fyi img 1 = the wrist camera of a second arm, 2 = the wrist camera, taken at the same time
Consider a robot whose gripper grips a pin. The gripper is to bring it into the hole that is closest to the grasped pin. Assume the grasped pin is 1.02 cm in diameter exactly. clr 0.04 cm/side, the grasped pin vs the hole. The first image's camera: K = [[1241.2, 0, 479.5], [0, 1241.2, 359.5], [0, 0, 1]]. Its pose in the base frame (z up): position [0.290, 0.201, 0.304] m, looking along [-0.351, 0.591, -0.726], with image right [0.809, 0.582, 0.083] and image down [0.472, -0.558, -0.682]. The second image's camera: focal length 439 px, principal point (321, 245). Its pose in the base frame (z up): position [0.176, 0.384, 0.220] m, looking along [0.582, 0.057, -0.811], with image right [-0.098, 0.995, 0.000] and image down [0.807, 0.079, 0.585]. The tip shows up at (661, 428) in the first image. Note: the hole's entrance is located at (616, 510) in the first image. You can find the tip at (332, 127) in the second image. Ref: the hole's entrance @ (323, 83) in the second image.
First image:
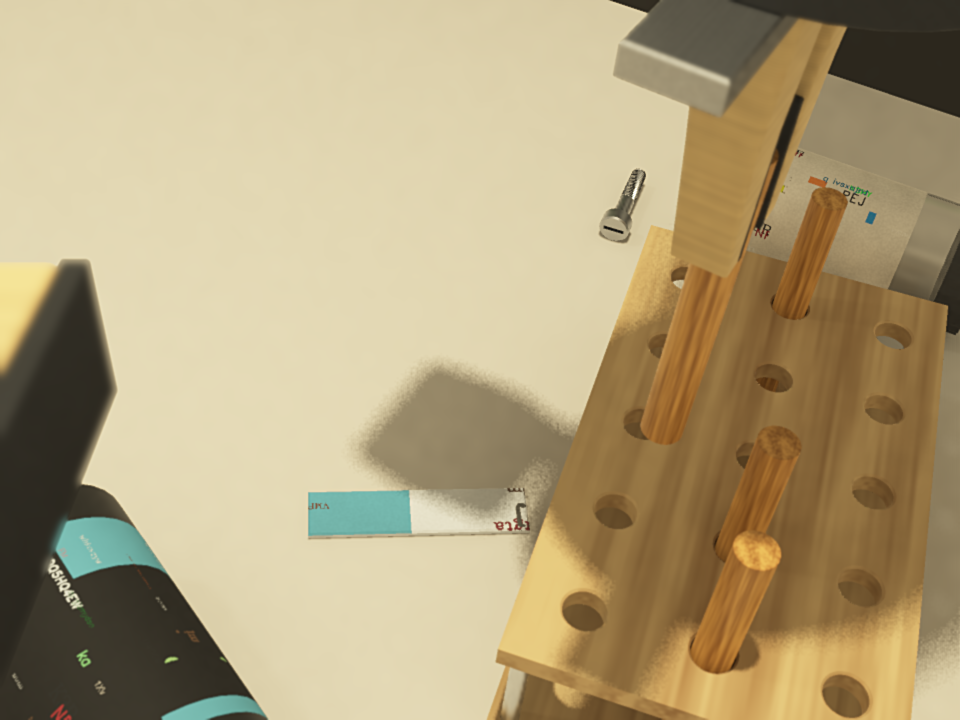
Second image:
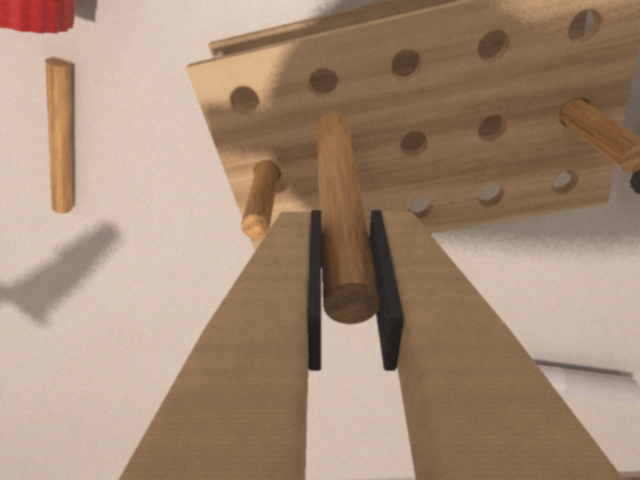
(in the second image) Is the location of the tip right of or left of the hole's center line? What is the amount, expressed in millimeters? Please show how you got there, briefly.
Tip at (332, 127), hole at (323, 83)
Gap along the axis ≈ 33.5 mm
Pushed straight in, it lands at (330, 96)
Its miss has a component of 6.4 px right
Scale that way ≈ 2.58 px/mm
Offset = 6.4 / 2.58 = 2.5 mm
Answer: right, 2.5 mm
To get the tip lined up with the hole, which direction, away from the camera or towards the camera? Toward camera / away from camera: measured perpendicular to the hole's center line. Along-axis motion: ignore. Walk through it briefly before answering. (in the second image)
The second image: tip at (332, 127), hole at (323, 83)
The first image: tip at (661, 428), hole at (616, 510)
Let g be the gap along the axis, d the offset away from the second image's camera, and s the offset to the right in the second image
s ≈ 2.5 mm
In the second image it looks 13.6 mm out along the axis: 0.27 g + 0.96 d - 0.02 s = 13.6
In the first image it looks 21.8 mm out along the axis: 0.61 g - 0.15 d + 0.77 s = 21.8
Solving: g = 33.7 mm, d = 4.7 mm
Answer: towards
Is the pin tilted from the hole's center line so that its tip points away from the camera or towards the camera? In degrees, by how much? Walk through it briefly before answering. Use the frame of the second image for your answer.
Tip at (332, 127)
50 mm back along its center line: (341, 208)
If it were straight, that would be at (336, 205)
The difference has a component of 2.9 px away from the camera
At about 3.64 px/mm, that's 2.9 / 3.64 = 0.8 mm
Its back end leans asin(0.8 / 50) = 1° that way, so its tip points towards the camera
Answer: towards, 1°
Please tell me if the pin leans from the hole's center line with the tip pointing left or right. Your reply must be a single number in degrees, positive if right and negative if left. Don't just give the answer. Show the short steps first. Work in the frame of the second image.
Tip at (332, 127)
50 mm back along its center line: (341, 208)
If it were straight, that would be at (336, 205)
The difference has a component of 4.3 px right
At about 4.23 px/mm, that's 4.3 / 4.23 = 1.0 mm
Its back end leans asin(1.0 / 50) = 1° that way, so its tip points left
Answer: -1
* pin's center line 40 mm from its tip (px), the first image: (700, 308)
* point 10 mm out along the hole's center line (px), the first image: (622, 486)
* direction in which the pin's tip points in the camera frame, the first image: [-0.11, 0.69, 0.72]
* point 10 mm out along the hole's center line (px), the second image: (324, 91)
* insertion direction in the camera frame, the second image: [0.00, -0.58, 0.81]
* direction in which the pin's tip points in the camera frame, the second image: [-0.02, -0.60, 0.80]
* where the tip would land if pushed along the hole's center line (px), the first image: (637, 511)
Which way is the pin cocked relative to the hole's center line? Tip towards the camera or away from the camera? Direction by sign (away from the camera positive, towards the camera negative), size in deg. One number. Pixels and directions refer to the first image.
-1
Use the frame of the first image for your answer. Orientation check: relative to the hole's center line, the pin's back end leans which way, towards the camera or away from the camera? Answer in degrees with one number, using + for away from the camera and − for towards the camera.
1
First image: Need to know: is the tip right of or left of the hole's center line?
right
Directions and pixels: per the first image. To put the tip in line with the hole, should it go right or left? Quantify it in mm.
left, 5.3 mm
